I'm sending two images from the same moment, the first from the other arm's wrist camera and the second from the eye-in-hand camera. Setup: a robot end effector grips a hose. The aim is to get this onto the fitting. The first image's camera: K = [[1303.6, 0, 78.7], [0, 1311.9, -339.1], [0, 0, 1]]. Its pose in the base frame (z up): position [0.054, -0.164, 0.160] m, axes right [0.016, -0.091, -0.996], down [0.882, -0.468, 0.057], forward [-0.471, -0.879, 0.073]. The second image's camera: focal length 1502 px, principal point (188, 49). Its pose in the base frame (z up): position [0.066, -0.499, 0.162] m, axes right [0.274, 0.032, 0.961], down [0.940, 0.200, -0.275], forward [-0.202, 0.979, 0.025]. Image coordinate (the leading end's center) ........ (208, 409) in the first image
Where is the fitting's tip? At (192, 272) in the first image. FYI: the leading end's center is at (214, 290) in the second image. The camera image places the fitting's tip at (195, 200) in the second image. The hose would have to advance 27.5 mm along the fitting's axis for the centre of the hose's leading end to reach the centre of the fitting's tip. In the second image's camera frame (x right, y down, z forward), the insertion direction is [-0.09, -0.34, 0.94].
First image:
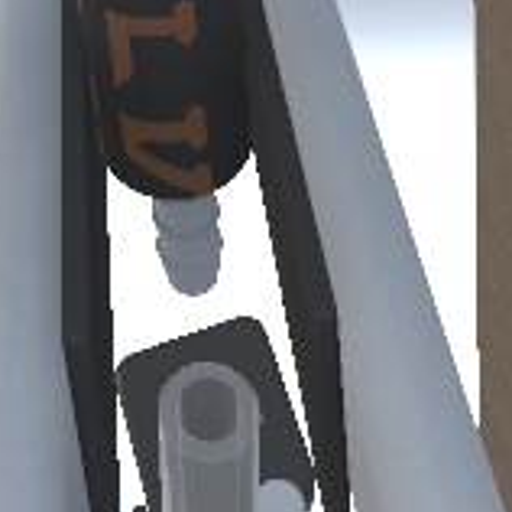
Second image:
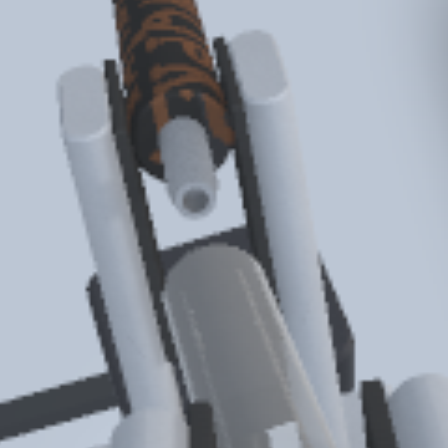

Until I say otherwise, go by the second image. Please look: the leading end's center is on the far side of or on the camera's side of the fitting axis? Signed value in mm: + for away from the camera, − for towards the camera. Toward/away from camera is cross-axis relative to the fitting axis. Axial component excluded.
-2.5
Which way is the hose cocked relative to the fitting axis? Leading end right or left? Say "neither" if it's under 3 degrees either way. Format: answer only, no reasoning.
left
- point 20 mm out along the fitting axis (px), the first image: (206, 391)
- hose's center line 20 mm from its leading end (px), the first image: (210, 509)
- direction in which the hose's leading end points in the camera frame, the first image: [-0.05, -0.87, -0.49]
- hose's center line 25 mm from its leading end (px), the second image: (259, 419)
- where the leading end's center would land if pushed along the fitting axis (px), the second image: (191, 183)
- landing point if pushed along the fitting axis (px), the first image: (190, 250)
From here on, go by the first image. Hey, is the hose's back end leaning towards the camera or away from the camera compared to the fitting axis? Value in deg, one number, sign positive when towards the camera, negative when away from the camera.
0
